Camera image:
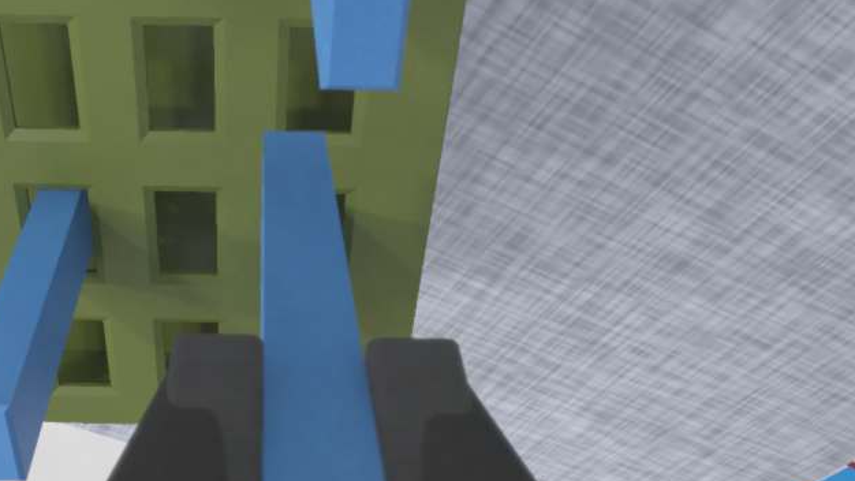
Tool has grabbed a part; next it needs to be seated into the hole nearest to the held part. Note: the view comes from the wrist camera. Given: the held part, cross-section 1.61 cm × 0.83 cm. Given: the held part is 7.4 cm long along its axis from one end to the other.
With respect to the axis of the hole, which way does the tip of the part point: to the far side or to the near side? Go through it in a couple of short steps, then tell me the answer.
If it were straight, the part would be seen about 31° from end-on
It's seen about 24° from end-on
Its rear end leans 31 - 24 = 7° to the near side, so its tip points to the far side
=> far side
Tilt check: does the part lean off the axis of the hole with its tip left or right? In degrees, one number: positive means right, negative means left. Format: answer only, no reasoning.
-1
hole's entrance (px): (322, 85)
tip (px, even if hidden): (291, 183)
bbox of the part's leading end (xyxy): [266, 134, 318, 230]
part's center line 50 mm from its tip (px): (307, 404)
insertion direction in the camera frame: [0.03, -0.60, 0.80]
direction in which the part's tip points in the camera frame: [0.02, -0.49, 0.87]
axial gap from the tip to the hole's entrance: 32.0 mm
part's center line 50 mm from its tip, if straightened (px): (301, 456)
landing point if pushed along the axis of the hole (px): (288, 86)
